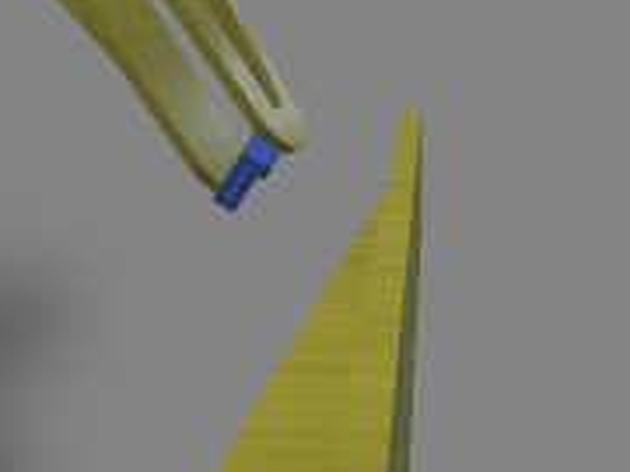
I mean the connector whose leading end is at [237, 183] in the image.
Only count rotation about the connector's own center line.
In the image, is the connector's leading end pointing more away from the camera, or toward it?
Toward
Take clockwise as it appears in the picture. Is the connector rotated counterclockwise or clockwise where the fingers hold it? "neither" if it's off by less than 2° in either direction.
Counterclockwise
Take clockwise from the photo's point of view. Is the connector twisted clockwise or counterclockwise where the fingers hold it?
Counterclockwise
